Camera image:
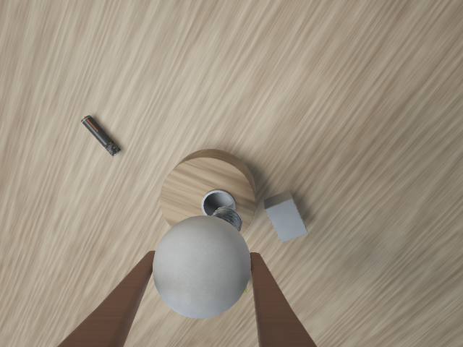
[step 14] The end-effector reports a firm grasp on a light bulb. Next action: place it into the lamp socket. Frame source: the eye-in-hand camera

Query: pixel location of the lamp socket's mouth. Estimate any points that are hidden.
(218,206)
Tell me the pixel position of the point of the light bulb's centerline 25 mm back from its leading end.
(218,235)
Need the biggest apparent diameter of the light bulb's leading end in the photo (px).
29 px
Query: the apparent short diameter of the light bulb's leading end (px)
25 px
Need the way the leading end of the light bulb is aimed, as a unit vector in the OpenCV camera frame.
[0.23, -0.27, 0.93]
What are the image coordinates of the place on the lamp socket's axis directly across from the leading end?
(214,221)
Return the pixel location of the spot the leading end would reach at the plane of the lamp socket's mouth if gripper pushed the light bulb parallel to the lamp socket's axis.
(230,206)
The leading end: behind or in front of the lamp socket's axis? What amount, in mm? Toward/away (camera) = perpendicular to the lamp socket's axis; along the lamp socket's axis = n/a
in front, 3.2 mm
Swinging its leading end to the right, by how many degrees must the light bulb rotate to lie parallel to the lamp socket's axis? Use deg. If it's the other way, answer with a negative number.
-9
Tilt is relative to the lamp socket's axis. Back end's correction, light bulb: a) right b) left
a
